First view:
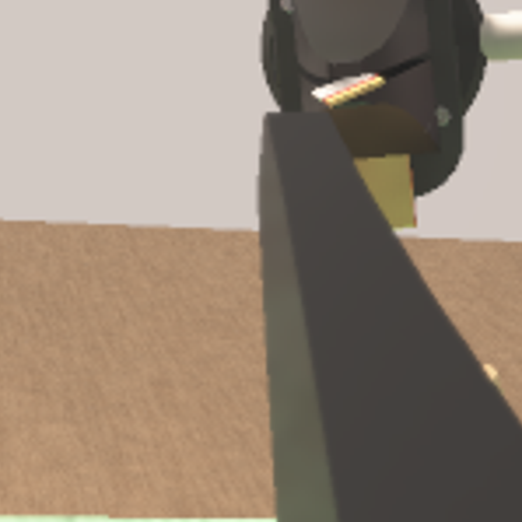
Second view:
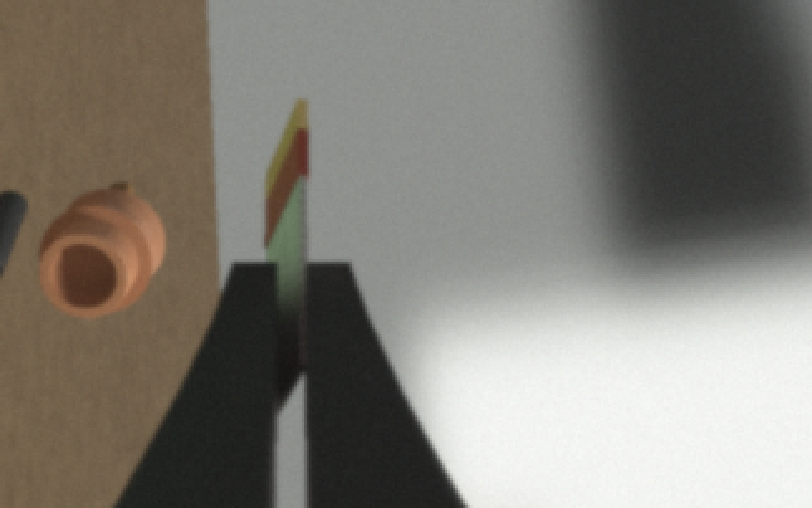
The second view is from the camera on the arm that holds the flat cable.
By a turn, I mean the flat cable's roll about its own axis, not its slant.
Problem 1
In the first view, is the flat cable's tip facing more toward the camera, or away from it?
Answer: Toward

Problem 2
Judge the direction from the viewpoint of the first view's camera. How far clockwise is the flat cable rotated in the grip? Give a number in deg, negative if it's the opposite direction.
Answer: -16

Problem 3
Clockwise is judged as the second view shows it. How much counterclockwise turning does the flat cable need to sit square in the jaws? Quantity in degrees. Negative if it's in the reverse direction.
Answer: 16
